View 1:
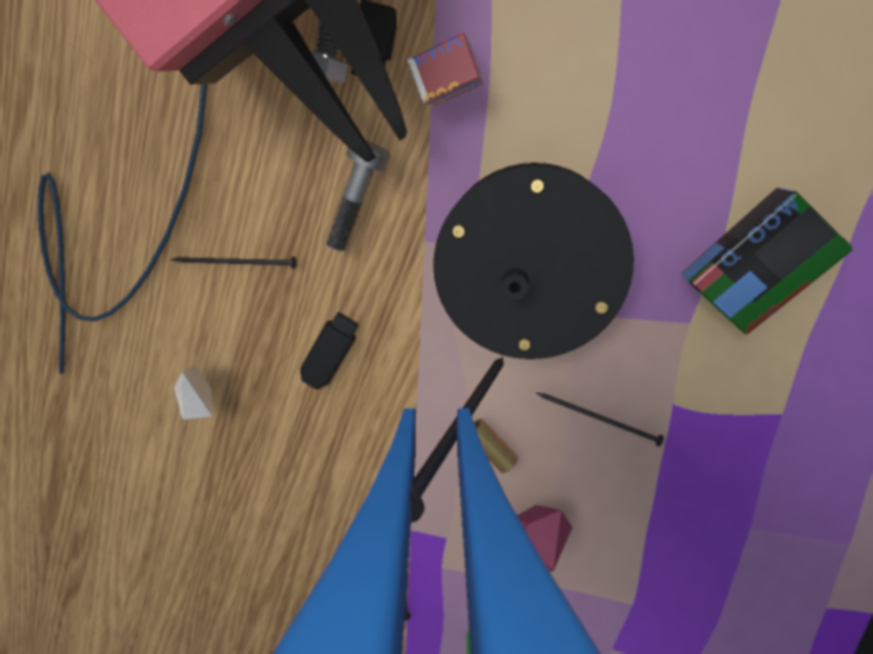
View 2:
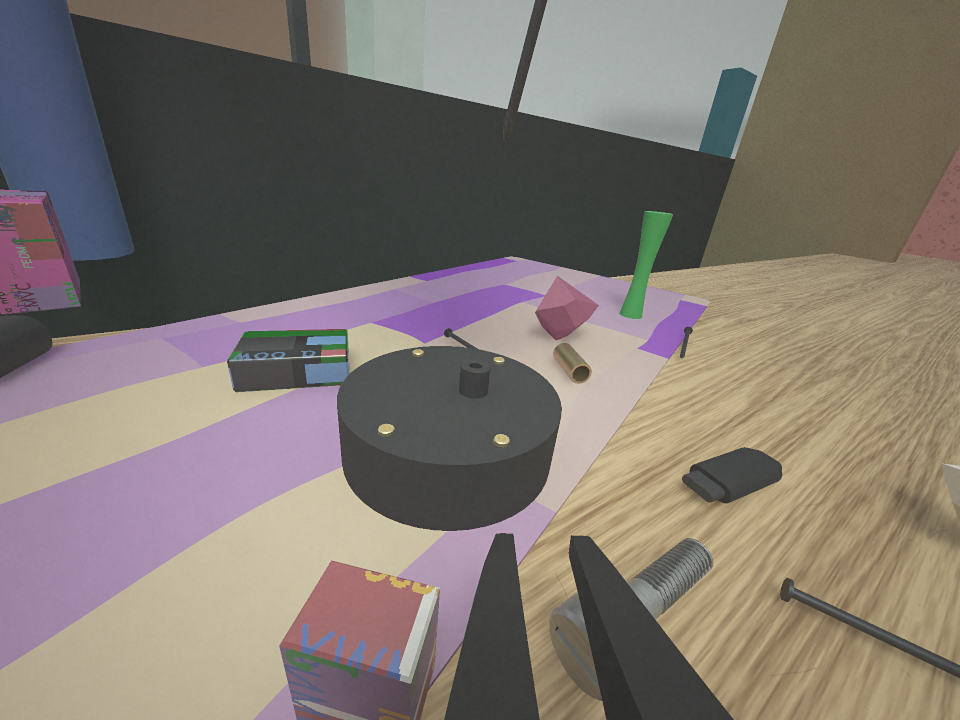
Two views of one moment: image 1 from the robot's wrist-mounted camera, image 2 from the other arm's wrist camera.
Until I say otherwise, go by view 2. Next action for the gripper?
Tilt the grasped object's back end 10 degrees left and 7 degrees to the far side, pivoting on its tip. Shift the grasped object 1.9 mm left and 1.9 mm to the far side. Then guide it straight in.
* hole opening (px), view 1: (514, 288)
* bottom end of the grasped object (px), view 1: (502, 357)
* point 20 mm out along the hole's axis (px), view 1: (514, 302)
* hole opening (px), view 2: (475, 365)
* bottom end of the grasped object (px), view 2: (503, 145)
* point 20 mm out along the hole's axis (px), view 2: (480, 315)
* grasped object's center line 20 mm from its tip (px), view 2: (525, 62)
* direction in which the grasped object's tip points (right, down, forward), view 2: [-0.26, 0.81, 0.53]
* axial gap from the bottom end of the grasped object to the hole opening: 73.5 mm
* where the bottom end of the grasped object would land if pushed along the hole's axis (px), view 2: (480, 367)
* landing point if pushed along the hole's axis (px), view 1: (508, 286)
